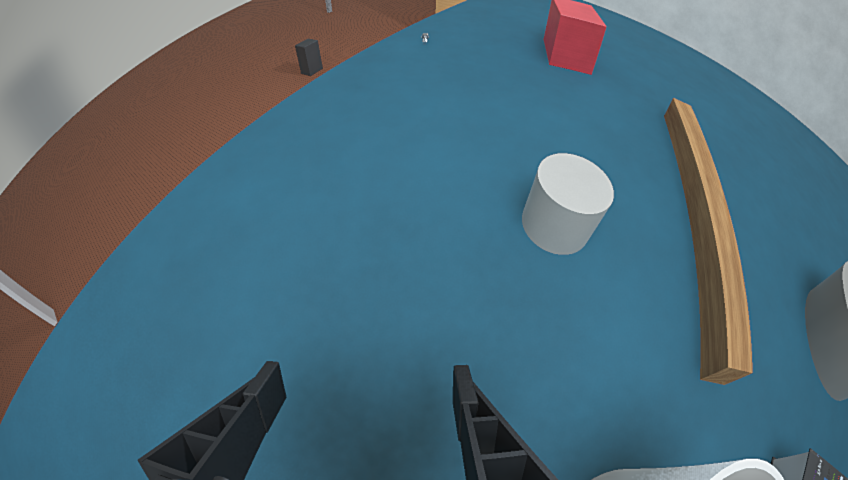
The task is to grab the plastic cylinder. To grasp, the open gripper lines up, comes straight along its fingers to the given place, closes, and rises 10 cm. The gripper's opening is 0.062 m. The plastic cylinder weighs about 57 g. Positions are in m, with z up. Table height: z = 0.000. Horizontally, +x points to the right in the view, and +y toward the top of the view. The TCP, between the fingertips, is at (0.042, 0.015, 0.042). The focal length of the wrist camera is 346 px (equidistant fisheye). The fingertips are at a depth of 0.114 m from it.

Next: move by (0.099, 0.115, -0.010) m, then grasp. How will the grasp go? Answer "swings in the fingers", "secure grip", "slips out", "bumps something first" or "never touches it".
secure grip
